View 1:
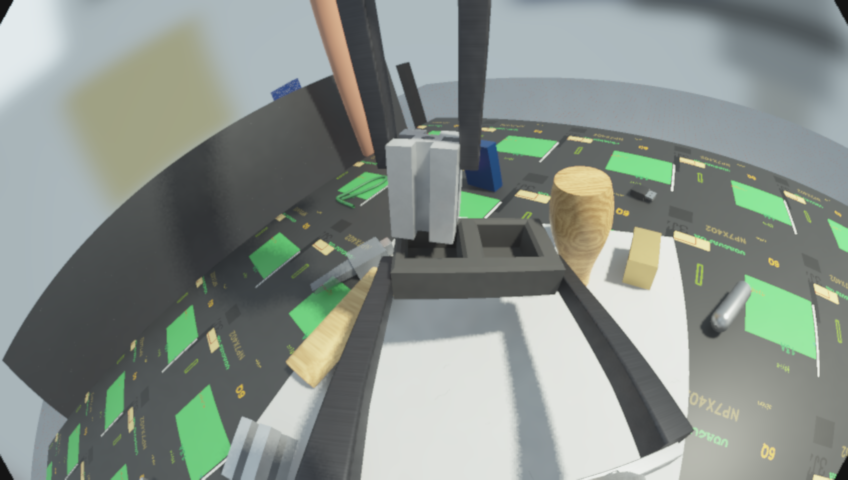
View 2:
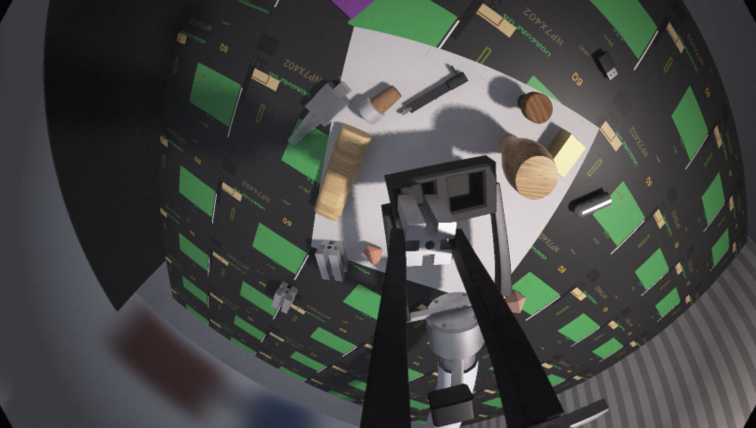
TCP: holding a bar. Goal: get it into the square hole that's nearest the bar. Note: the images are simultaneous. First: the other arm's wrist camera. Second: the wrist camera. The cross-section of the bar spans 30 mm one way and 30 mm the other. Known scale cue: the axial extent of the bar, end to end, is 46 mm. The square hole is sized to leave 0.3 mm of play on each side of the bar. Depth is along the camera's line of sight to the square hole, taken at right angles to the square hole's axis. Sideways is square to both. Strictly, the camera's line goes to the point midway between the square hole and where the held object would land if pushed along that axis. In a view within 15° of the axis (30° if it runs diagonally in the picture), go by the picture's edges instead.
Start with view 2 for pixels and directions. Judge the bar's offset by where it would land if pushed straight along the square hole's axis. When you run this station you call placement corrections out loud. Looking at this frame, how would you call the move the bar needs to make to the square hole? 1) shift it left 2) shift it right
2
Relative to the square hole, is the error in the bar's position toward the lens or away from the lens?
Away from the lens
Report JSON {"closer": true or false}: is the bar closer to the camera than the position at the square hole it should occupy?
{"closer": false}
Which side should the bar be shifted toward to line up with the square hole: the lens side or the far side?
the lens side
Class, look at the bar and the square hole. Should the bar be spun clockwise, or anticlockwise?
anticlockwise
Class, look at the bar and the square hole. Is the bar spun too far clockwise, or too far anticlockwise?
clockwise
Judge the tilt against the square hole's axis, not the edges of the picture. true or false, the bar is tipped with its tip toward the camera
false
